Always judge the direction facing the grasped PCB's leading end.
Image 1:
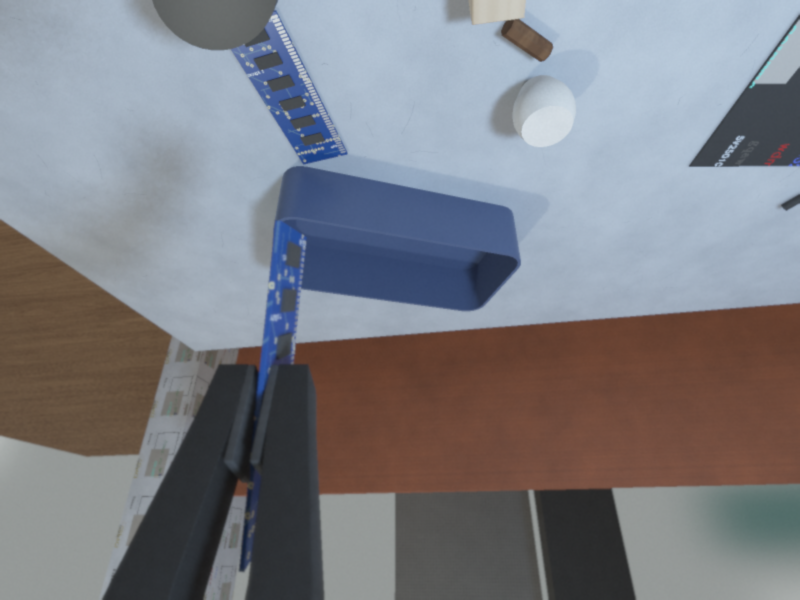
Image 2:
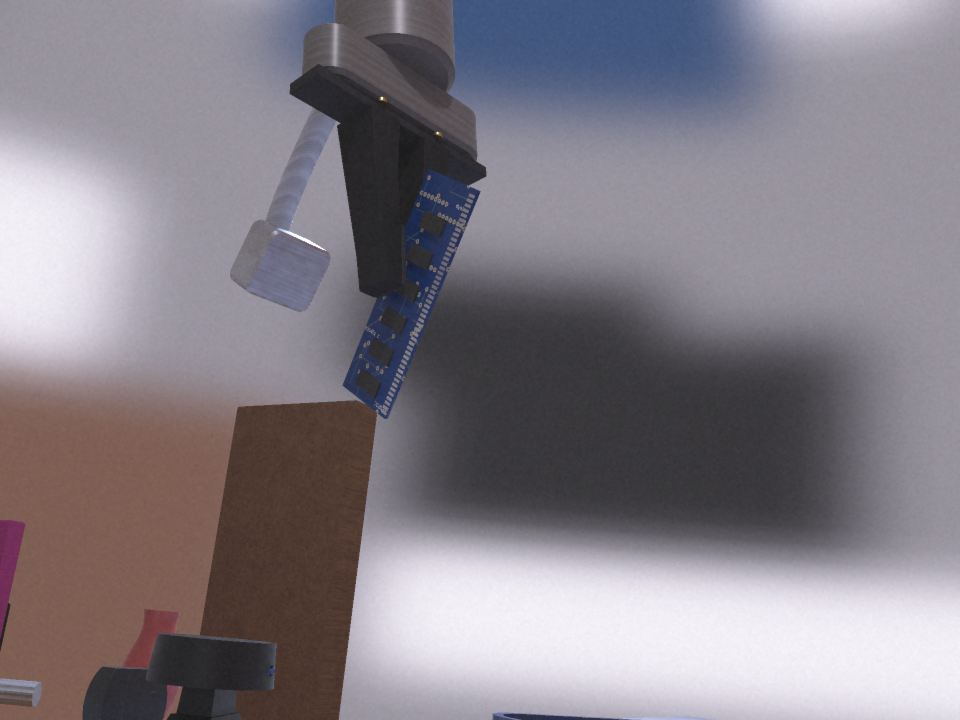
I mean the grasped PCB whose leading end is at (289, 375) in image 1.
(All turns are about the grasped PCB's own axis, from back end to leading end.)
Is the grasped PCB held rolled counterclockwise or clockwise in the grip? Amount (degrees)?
Counterclockwise, 6°
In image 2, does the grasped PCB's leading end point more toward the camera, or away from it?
Toward
